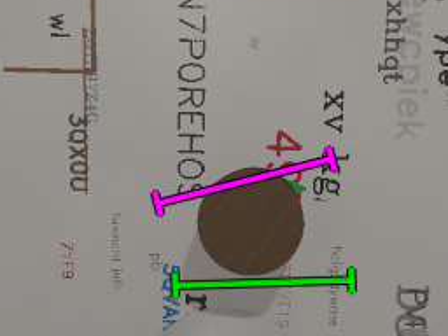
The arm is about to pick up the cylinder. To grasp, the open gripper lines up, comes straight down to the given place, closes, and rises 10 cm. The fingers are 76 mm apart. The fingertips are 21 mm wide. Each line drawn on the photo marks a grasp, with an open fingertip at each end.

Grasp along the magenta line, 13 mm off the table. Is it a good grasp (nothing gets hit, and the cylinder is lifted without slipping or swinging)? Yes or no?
Yes
